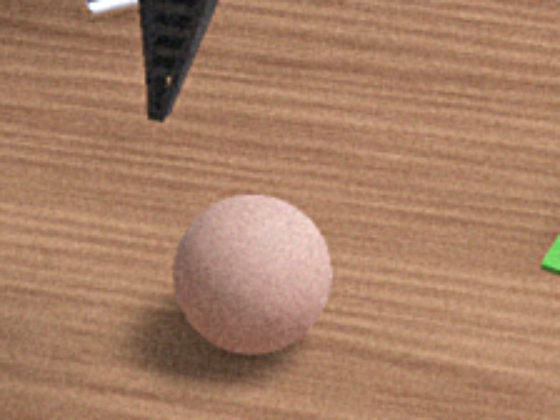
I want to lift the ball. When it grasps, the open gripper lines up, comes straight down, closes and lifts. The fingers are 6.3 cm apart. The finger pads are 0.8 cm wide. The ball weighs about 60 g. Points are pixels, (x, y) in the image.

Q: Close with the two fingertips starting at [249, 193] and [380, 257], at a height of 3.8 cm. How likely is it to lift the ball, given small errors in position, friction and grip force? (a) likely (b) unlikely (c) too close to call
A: b
